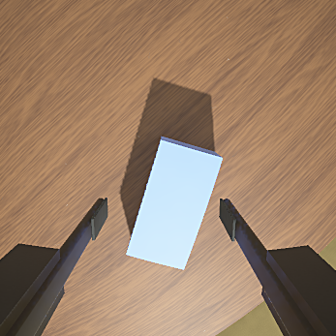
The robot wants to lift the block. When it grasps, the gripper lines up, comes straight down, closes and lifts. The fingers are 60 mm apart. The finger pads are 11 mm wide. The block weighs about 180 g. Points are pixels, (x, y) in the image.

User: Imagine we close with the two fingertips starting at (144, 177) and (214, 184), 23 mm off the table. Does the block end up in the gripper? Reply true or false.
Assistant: true
